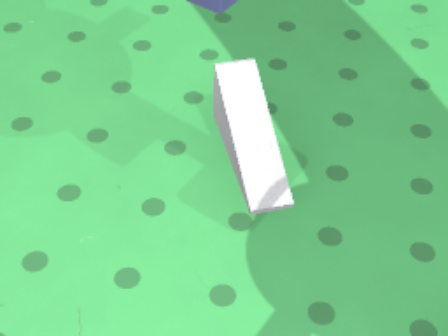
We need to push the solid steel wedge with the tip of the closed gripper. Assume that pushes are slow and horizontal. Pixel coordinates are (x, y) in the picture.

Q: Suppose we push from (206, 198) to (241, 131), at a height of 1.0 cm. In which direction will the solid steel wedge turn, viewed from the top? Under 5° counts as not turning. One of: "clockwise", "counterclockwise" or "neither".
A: counterclockwise
